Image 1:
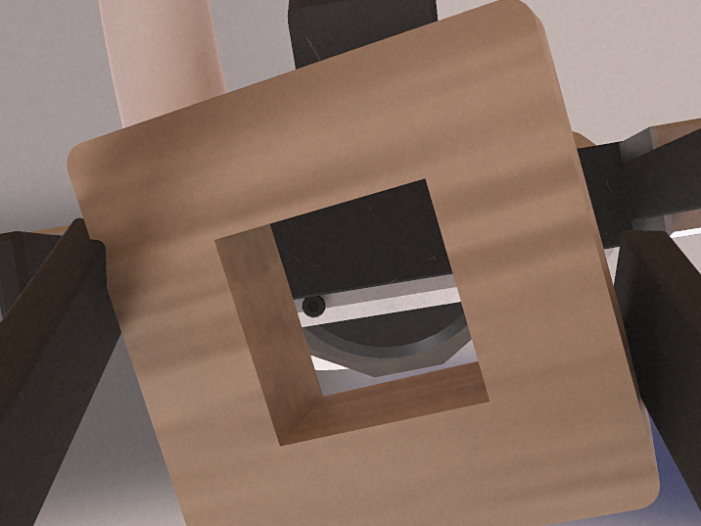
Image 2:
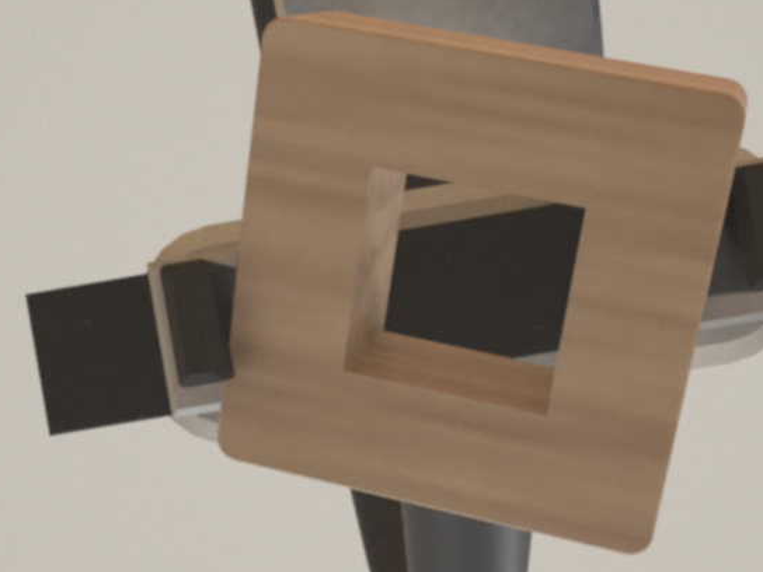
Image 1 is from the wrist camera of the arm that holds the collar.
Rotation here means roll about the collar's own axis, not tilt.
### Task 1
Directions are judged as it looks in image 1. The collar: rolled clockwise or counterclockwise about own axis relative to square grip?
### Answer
Counterclockwise
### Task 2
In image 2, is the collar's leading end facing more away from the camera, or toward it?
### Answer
Toward
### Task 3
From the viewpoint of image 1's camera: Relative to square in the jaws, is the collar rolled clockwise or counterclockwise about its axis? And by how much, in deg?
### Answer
19° counterclockwise
